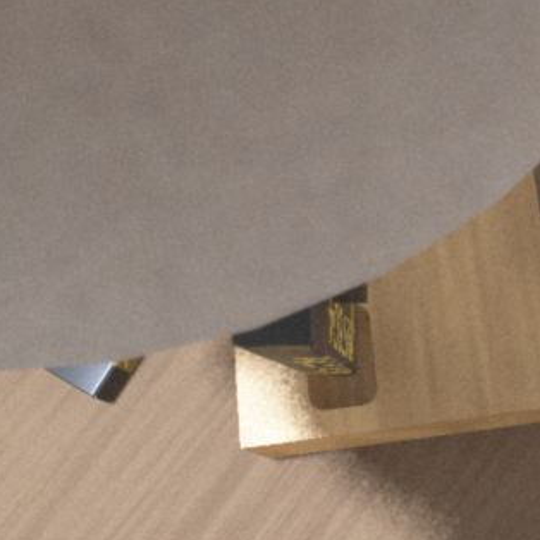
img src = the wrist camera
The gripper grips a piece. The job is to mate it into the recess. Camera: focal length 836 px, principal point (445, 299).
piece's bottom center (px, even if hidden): (332, 332)
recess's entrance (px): (339, 356)
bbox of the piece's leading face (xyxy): [307, 290, 356, 374]
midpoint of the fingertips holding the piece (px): (302, 290)
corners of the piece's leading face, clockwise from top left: (310, 290), (356, 291), (354, 374), (307, 373)
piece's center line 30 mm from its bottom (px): (309, 311)
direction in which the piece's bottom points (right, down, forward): [-0.02, 0.15, 0.99]
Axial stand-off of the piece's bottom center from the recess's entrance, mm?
Unclear from nearly end-on: roughly 0 to 16 mm. A side view would help.
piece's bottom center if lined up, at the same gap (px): (332, 347)
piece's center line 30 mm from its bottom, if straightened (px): (300, 287)
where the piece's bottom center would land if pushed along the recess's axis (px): (339, 342)
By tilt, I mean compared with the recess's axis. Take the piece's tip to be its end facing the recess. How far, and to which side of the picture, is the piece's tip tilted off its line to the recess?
3° to the left
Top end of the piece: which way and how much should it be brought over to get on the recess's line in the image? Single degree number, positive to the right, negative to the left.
-3°
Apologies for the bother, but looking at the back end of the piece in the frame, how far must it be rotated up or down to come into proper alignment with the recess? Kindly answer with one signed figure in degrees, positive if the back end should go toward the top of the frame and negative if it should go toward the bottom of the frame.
+7°
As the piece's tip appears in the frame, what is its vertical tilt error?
Tip tilted up
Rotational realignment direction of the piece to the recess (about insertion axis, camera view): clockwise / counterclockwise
counterclockwise
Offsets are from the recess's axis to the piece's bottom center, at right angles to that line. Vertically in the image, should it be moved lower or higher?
Lower
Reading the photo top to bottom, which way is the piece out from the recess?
Toward the top
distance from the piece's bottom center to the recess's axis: 3 mm
